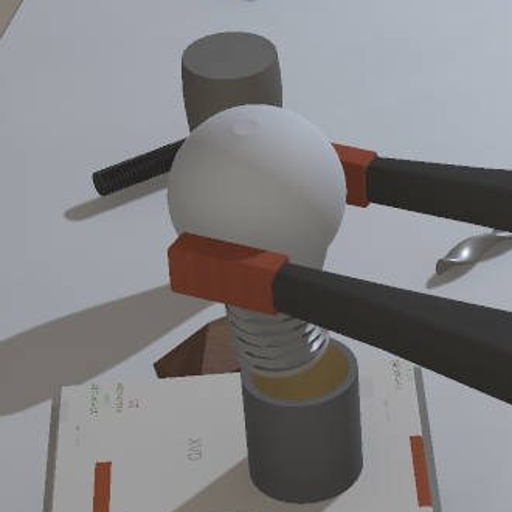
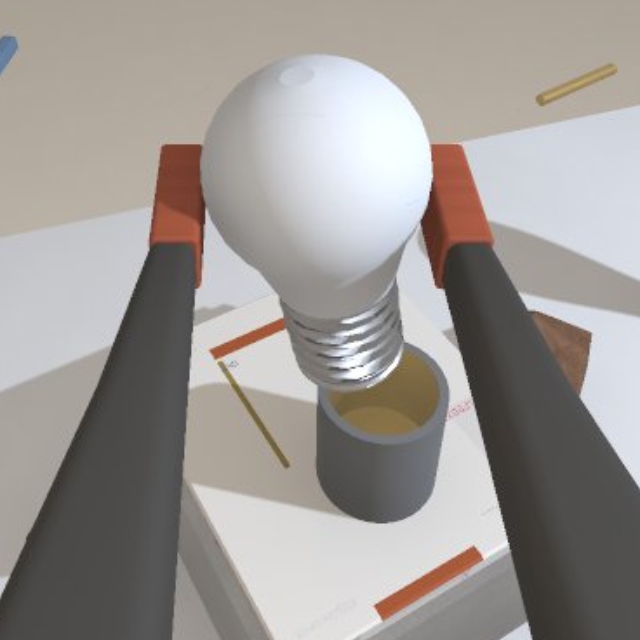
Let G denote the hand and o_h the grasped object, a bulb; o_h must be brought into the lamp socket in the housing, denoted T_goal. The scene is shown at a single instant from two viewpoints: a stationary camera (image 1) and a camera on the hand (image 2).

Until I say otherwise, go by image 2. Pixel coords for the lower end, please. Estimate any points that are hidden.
(348, 348)
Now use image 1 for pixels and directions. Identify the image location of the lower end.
(281, 344)
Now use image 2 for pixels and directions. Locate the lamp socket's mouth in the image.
(382, 387)
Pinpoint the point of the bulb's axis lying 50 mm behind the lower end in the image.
(318, 185)
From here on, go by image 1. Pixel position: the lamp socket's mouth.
(299, 369)
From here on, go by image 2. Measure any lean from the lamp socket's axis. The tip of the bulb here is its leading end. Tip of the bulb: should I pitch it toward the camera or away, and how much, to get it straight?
Toward, 2°
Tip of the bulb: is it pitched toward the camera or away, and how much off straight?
Away, 2°
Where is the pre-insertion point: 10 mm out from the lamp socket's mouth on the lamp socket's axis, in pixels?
(385, 360)
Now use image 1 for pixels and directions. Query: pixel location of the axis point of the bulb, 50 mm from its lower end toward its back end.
(259, 205)
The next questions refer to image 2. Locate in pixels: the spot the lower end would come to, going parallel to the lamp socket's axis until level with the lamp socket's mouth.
(346, 388)
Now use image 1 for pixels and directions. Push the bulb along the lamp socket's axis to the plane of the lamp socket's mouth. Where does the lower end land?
(285, 388)
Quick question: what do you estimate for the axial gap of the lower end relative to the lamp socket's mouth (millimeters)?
14.8 mm
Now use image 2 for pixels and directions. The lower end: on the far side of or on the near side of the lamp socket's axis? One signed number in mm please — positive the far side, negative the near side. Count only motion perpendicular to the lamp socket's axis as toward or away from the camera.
-1.4
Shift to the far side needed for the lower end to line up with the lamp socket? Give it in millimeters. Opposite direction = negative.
1.4
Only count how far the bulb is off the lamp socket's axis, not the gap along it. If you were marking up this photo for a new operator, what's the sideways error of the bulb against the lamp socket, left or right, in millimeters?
Left, 8.5 mm
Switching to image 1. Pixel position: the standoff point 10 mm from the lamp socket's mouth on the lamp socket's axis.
(297, 339)
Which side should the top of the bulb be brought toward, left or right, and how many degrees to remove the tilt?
Right, 3°
